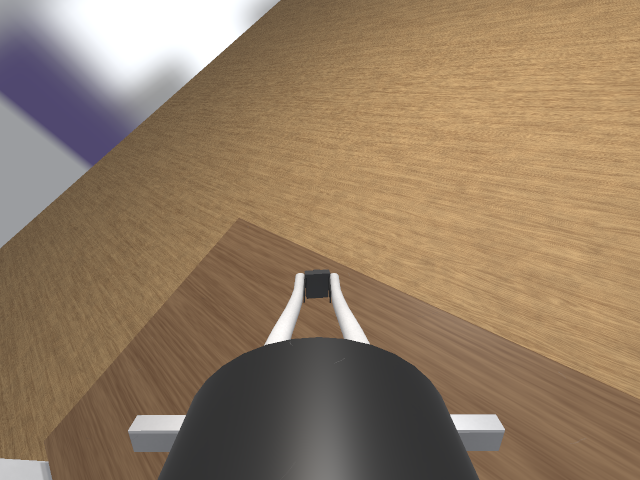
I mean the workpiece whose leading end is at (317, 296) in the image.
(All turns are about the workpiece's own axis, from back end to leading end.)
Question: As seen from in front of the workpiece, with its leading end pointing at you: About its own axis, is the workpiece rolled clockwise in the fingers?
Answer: Yes
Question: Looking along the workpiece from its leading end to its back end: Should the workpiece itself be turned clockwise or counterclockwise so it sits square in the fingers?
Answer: Counterclockwise
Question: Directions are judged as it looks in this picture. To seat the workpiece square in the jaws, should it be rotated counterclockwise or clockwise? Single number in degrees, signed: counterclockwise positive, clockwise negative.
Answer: -8
